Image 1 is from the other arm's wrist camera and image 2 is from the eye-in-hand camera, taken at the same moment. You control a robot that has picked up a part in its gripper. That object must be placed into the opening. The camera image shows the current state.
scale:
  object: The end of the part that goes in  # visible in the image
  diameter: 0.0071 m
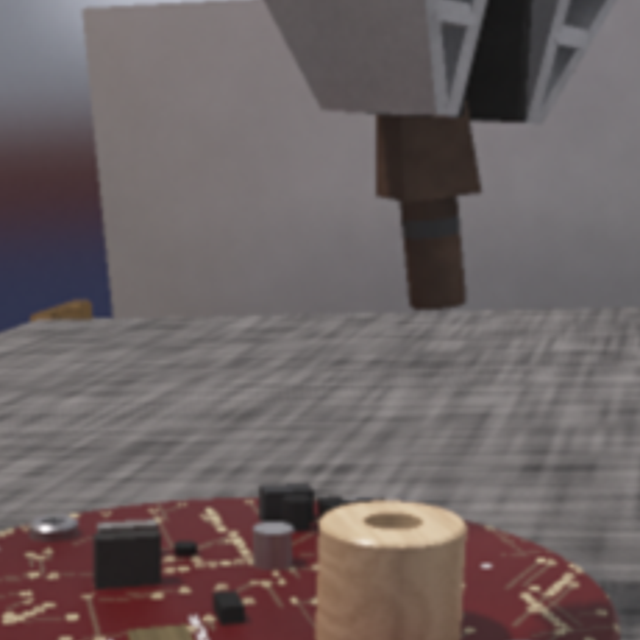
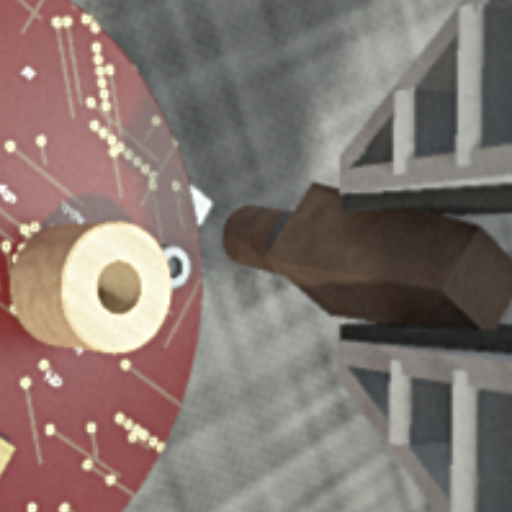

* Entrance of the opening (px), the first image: [393, 521]
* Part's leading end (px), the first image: [438, 304]
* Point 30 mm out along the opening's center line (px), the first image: [404, 273]
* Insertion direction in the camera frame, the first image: [-0.06, 0.99, 0.14]
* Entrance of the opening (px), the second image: [119, 287]
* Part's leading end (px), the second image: [246, 235]
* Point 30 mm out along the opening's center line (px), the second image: [267, 293]
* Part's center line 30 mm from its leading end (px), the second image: [437, 272]
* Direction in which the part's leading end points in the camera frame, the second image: [-0.45, -0.15, 0.88]
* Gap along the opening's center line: 25.9 mm
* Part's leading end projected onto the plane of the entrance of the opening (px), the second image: [121, 238]
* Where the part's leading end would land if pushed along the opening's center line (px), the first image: [428, 510]

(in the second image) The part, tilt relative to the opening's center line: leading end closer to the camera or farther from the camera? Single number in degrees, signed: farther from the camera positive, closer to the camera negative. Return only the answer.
4.2

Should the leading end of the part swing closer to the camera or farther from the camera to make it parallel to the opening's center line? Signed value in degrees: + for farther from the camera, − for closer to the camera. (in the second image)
-4.2

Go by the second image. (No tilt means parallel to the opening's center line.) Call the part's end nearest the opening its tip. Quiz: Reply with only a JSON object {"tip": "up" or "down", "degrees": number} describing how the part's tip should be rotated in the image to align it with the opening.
{"tip": "down", "degrees": 7.6}

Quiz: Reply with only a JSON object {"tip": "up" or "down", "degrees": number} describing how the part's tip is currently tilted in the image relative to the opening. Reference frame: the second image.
{"tip": "up", "degrees": 7.6}

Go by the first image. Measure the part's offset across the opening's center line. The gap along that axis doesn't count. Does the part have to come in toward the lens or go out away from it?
in

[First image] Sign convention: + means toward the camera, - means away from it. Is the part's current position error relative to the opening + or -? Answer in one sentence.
The error is -.
